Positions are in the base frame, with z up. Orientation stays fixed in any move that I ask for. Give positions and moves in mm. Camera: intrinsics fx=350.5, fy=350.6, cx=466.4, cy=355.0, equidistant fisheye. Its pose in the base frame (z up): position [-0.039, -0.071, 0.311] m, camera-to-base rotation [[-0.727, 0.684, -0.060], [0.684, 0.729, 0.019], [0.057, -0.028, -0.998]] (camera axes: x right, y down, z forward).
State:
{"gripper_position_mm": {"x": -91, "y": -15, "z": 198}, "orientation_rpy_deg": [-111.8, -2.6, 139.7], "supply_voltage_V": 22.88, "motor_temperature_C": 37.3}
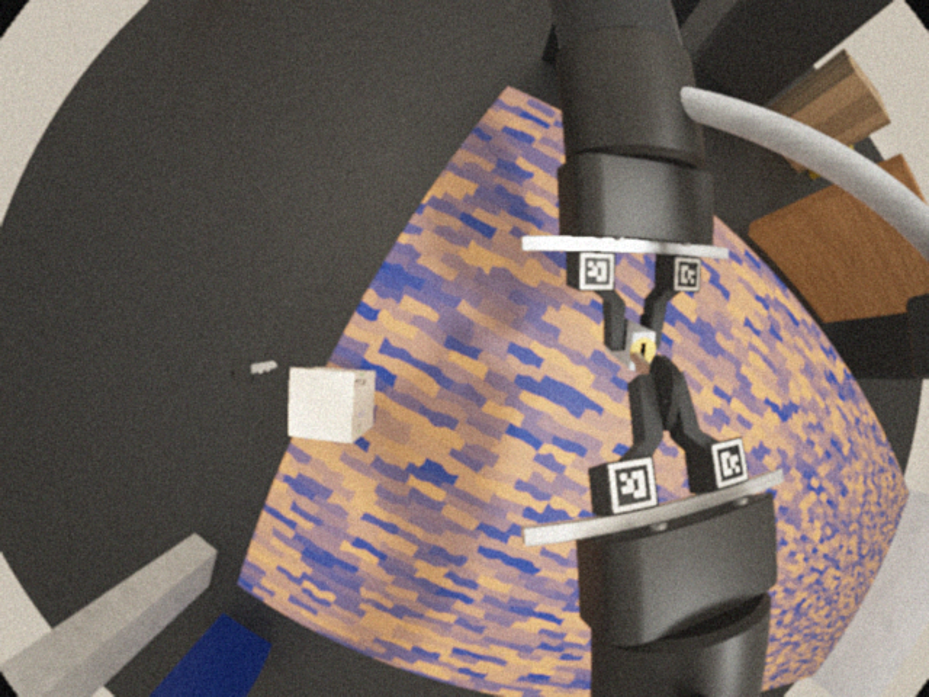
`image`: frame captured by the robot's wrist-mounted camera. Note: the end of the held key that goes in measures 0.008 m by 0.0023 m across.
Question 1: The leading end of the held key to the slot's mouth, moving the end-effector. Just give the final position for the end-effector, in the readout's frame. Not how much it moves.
{"x": -97, "y": -13, "z": 198}
